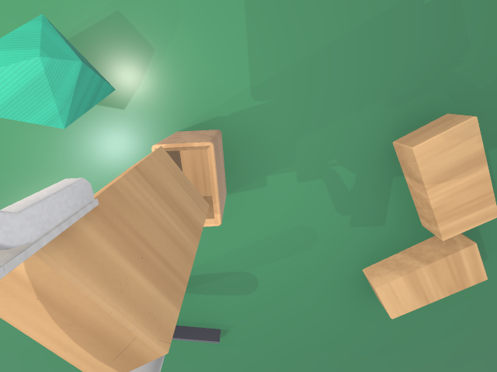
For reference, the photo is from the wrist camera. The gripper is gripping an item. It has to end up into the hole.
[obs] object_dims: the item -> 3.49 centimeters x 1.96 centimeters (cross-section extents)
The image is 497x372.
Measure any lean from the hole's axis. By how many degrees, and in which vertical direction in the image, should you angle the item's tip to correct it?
2.4° down

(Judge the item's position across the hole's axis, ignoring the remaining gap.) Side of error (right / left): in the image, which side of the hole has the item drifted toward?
Left

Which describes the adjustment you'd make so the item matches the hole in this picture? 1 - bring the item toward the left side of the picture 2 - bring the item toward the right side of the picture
2

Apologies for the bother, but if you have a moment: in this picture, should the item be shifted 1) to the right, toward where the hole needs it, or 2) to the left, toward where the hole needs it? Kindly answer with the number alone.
1

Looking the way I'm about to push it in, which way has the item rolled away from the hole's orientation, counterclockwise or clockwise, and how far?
Counterclockwise, 30.0°.

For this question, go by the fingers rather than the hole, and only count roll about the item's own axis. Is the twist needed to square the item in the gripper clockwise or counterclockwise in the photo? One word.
clockwise

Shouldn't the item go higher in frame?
No
